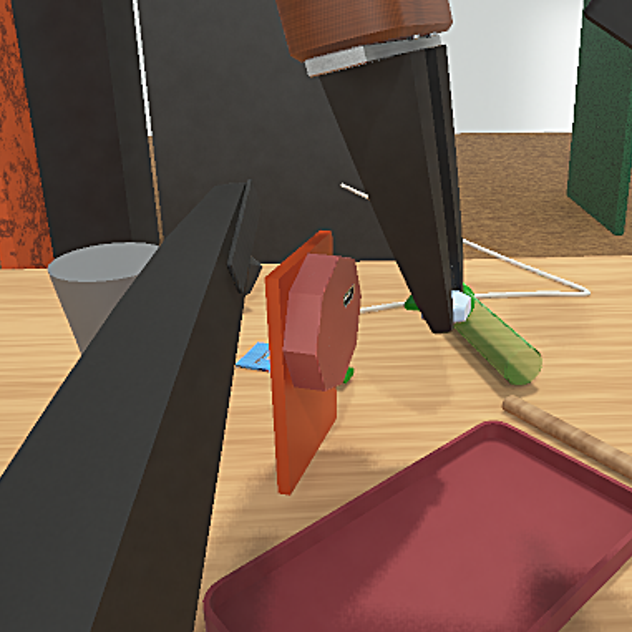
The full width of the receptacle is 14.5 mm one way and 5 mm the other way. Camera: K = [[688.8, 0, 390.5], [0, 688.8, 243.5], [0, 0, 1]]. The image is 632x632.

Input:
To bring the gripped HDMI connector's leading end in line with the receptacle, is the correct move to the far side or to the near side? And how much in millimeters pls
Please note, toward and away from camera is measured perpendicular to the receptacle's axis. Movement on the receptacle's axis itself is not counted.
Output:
Unclear from this view: somewhere between 7.0 mm to the near side and 5.0 mm to the far side. I'd look again from closer, or from another side.
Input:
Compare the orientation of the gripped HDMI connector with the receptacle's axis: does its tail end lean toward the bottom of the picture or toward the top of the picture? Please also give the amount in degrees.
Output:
down, 1 deg
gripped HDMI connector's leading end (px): x=408, y=301
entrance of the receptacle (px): x=348, y=296
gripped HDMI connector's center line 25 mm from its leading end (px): x=459, y=307
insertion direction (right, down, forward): [-0.97, -0.08, 0.24]
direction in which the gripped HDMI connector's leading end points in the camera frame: [-0.95, -0.10, 0.30]
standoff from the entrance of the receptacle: 28.3 mm
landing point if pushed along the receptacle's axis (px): x=352, y=295
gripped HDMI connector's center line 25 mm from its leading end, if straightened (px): x=460, y=306
